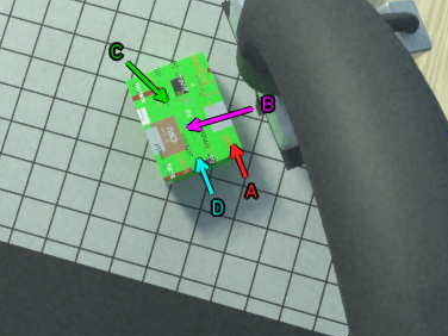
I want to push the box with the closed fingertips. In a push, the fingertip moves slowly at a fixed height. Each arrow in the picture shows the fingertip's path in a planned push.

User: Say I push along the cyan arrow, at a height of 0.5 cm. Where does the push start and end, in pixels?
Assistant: From (211, 192) to (198, 160)

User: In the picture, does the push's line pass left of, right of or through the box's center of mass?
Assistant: Through it

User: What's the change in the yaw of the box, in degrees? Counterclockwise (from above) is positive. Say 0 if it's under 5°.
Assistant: 0
